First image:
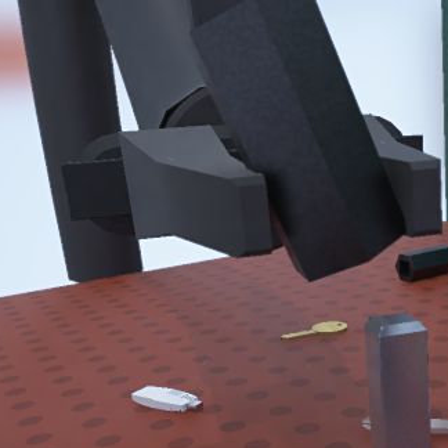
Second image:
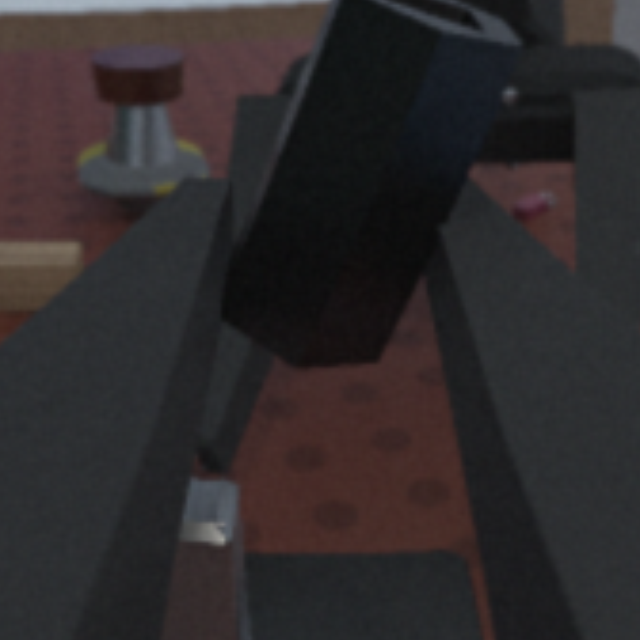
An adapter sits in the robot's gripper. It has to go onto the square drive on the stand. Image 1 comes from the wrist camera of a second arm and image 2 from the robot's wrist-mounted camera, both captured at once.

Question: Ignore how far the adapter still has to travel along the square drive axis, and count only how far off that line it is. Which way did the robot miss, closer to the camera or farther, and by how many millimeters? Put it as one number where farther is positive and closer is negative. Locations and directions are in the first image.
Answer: -20.9 mm

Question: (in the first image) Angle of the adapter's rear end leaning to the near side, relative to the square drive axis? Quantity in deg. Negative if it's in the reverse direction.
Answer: 5

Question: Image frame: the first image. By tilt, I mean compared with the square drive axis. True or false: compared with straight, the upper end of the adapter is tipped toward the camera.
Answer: True

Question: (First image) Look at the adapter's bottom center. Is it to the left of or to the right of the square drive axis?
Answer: left

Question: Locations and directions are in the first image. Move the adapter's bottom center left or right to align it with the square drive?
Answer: right

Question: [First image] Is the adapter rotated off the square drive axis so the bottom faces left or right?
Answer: right

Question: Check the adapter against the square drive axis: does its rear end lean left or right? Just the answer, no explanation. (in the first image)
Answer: left

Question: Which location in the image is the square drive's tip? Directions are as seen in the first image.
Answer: x=394, y=318

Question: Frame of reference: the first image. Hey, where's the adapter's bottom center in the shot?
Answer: x=351, y=252

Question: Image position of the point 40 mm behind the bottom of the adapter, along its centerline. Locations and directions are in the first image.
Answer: x=265, y=60

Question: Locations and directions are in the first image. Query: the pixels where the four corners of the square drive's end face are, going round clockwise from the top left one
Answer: x=368, y=316, x=407, y=310, x=422, y=321, x=381, y=327

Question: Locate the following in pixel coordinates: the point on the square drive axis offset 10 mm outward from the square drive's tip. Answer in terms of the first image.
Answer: x=392, y=279

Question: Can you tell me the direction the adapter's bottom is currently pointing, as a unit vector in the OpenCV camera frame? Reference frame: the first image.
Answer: [0.40, 0.85, 0.34]

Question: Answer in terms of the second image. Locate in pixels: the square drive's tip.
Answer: x=186, y=499

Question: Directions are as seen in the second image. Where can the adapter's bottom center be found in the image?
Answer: x=298, y=316

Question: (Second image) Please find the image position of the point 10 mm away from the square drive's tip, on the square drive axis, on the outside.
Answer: x=180, y=447

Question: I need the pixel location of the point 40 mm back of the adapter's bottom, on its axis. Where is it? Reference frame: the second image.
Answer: x=405, y=67

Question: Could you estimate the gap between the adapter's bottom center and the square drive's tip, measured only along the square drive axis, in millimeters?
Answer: 21.1 mm

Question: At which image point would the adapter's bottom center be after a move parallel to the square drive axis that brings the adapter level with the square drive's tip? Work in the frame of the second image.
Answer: x=300, y=428

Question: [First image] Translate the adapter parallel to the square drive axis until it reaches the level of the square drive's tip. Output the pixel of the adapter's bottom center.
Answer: x=357, y=348

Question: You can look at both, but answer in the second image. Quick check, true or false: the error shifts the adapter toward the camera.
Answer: False

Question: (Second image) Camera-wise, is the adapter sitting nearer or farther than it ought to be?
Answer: farther
